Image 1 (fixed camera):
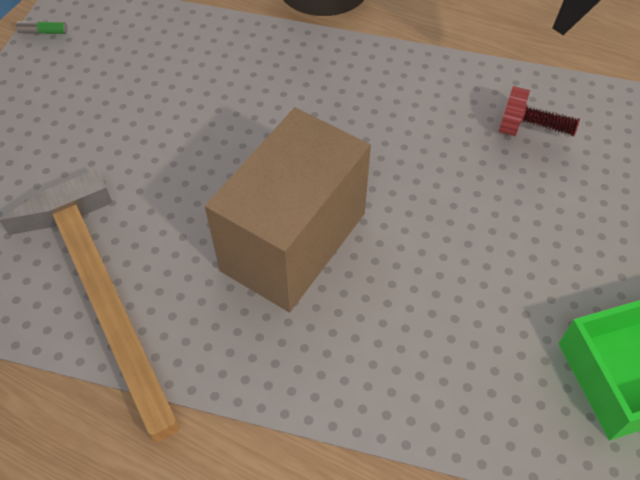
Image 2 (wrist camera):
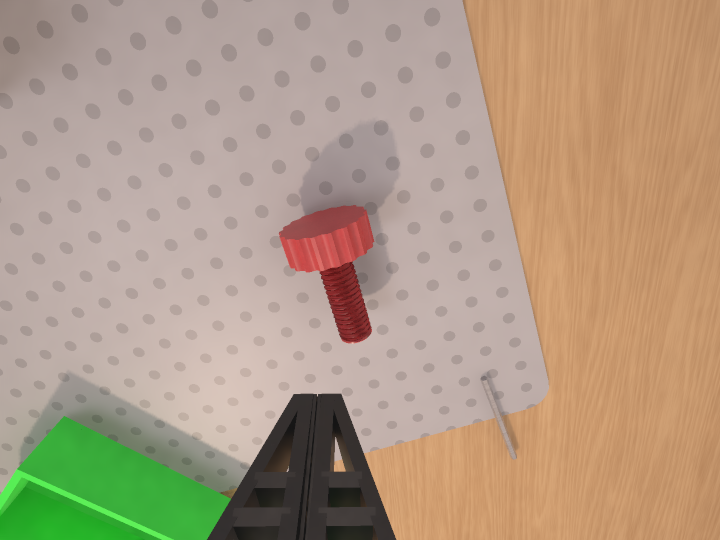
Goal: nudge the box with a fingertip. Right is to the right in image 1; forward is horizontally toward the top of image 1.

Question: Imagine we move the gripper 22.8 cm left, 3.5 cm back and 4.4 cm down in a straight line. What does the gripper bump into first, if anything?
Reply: Nothing
